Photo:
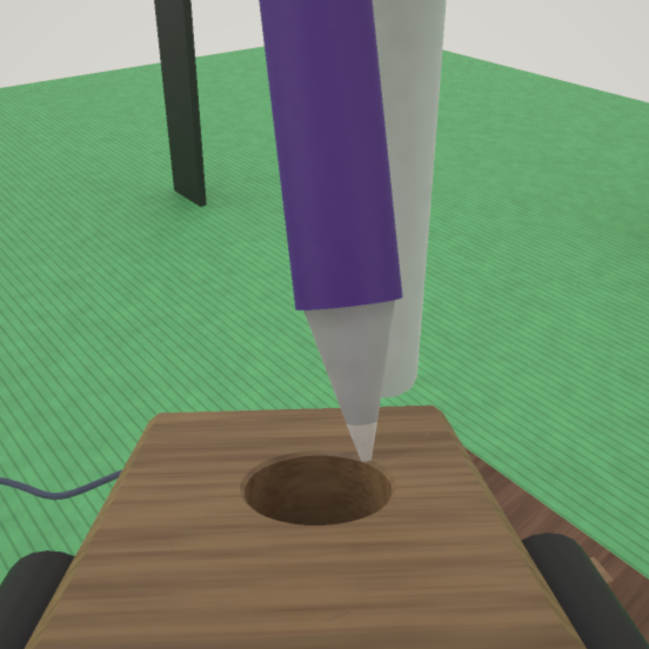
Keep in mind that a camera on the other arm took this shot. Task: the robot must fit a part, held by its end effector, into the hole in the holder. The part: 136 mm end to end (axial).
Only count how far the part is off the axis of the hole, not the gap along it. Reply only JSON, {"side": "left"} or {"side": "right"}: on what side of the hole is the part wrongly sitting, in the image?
{"side": "right"}

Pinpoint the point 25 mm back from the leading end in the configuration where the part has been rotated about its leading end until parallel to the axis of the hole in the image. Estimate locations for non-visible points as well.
(366, 247)

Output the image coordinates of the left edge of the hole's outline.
(245, 483)

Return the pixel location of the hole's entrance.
(317, 483)

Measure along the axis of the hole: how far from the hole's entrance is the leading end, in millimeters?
0.6 mm

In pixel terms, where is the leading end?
(366, 459)

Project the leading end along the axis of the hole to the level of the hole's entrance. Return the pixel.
(366, 464)

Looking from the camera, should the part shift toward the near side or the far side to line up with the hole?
Near side

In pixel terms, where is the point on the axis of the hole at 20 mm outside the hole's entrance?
(315, 307)

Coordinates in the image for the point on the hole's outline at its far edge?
(320, 452)

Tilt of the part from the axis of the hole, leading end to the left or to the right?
Right

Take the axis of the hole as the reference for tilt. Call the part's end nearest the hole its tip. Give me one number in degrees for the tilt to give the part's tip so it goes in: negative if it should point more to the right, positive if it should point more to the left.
+6°

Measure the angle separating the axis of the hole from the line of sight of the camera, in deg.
62

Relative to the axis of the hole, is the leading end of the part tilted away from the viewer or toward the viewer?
Toward

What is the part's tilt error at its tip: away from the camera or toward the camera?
The tip is off by 9° toward the camera.
